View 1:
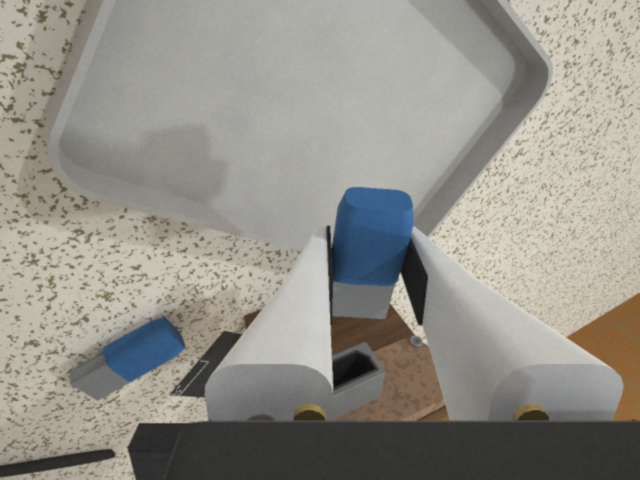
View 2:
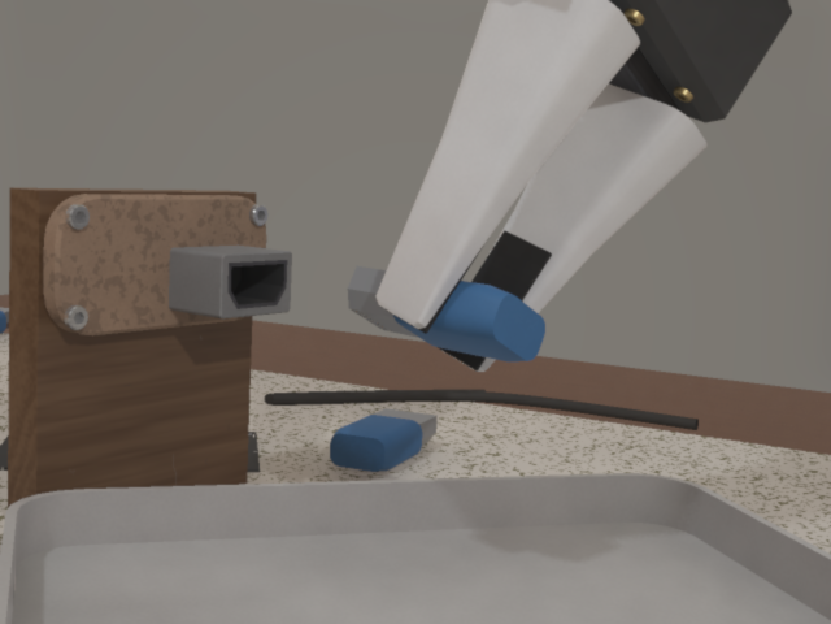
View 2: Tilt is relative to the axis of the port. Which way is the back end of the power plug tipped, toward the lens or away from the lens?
Toward the lens
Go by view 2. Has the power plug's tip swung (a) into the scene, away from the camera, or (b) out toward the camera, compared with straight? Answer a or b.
a
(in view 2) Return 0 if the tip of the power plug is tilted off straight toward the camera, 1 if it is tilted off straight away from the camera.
1
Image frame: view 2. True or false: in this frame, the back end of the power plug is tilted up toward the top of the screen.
False
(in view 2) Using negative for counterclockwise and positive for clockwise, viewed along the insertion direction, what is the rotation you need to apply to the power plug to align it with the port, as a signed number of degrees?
-27°
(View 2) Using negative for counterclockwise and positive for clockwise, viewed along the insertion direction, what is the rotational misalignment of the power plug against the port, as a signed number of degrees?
+27°
